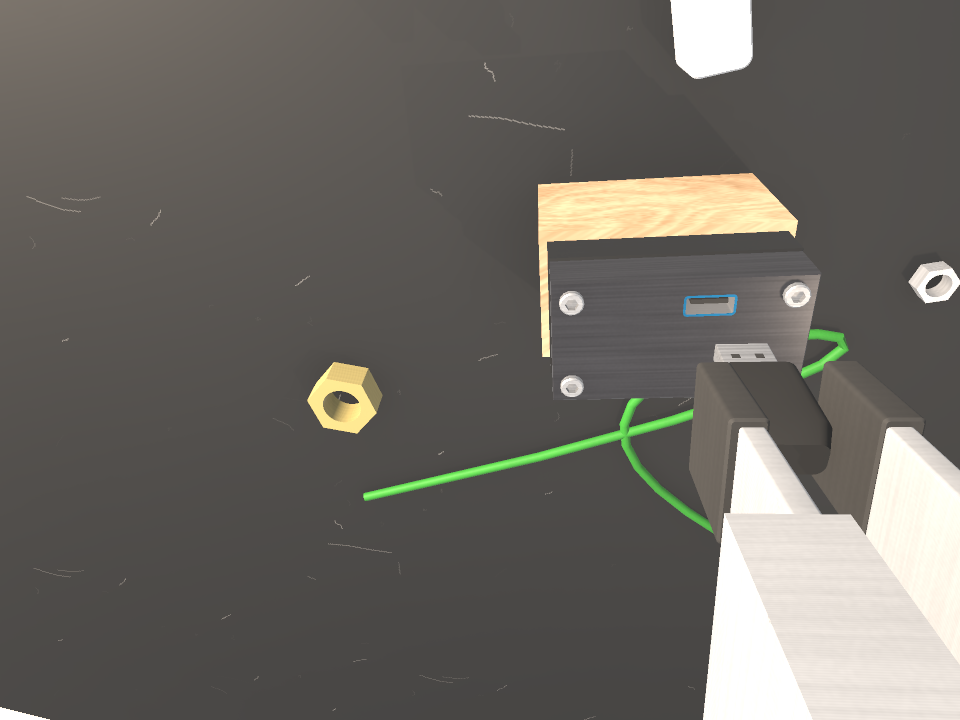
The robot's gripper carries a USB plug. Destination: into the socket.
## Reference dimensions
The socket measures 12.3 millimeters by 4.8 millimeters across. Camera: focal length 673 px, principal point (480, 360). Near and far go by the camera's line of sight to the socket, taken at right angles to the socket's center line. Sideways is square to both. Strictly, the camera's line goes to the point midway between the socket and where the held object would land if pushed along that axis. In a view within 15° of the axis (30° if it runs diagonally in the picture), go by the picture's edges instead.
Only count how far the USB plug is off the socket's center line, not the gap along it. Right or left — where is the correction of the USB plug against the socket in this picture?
Left
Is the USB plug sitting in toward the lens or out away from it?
out
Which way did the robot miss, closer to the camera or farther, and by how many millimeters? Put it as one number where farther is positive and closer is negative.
+2 mm
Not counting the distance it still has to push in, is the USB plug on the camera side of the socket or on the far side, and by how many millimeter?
On the far side, 2 mm.
